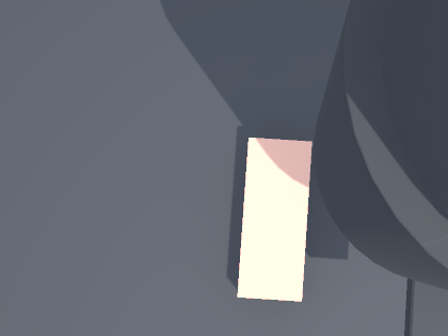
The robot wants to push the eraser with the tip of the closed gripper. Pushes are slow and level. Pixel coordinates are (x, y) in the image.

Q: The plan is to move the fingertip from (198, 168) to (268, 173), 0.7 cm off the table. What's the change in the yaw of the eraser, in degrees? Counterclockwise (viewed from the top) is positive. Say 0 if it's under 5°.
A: -20
